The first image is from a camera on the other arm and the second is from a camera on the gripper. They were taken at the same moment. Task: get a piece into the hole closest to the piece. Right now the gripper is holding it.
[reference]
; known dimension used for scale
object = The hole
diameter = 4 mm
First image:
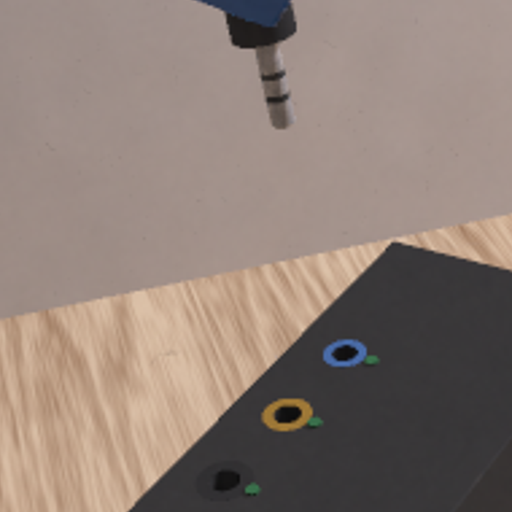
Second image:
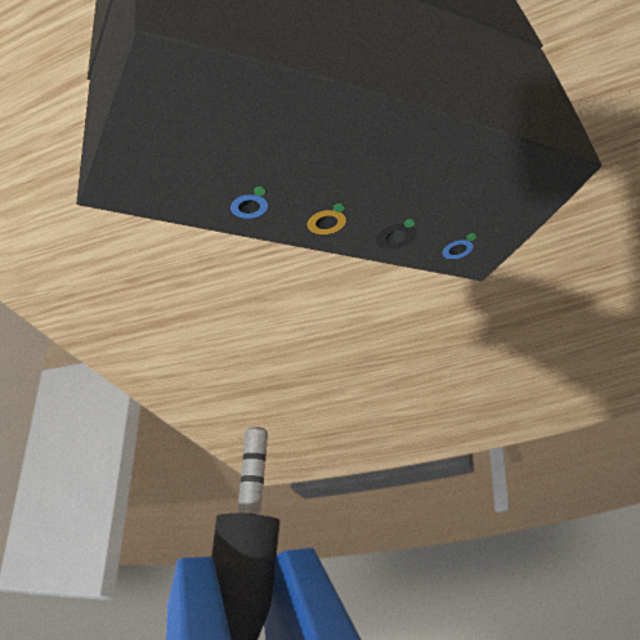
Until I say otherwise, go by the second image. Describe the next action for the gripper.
Swing the piece's rear end 6° to the right and 5° nearer to the camera, pivoting on its tip. Shift the piece 1 mm to the right and 4 mm nearer to the camera. Then guide it straight in.
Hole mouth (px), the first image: (344, 353)
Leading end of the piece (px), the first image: (284, 125)
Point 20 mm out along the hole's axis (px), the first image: (327, 244)
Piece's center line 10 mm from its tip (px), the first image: (269, 61)
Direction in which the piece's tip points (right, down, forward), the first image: [0.22, 0.92, 0.34]
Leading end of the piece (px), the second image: (256, 428)
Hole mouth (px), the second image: (249, 206)
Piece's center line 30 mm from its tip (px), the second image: (235, 624)
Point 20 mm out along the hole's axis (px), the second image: (256, 303)
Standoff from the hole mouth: 40 mm
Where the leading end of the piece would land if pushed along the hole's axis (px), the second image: (245, 220)
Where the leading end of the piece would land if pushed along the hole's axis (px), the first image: (320, 350)
